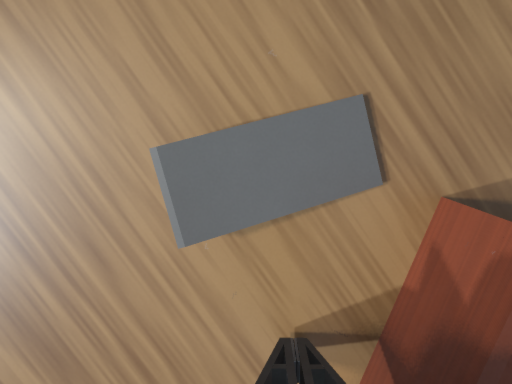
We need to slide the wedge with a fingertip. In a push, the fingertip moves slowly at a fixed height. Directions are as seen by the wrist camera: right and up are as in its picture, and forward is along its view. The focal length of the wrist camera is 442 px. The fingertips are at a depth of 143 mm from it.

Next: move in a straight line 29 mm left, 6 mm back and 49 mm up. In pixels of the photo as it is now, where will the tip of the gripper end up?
(200, 197)

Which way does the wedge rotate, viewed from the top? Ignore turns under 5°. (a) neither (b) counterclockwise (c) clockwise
c
